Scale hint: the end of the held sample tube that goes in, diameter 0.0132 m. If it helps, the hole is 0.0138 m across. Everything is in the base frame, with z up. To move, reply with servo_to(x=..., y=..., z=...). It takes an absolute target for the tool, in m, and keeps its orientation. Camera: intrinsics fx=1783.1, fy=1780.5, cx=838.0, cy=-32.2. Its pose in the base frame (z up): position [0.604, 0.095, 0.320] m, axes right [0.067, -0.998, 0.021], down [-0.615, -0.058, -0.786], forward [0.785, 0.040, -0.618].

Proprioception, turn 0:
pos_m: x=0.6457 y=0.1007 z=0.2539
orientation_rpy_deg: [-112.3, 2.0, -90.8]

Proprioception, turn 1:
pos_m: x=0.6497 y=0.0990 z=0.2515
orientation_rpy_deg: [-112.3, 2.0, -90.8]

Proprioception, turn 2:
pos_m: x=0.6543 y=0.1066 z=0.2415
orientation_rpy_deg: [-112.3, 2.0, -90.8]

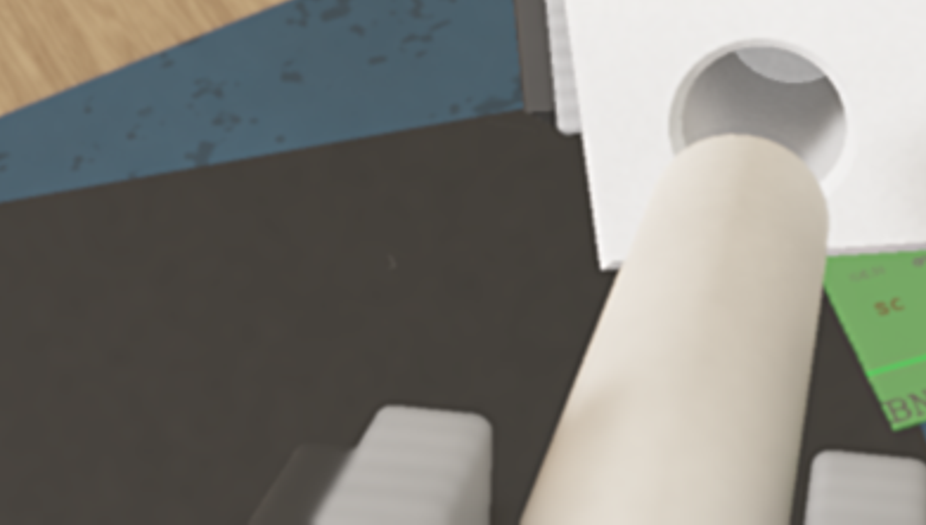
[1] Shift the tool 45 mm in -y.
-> servo_to(x=0.6543, y=0.0616, z=0.2415)

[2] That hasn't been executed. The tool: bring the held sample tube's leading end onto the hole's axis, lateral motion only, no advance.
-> servo_to(x=0.6543, y=0.1066, z=0.2415)

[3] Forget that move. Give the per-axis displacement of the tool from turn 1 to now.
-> x=0.0046 y=0.0076 z=-0.0100
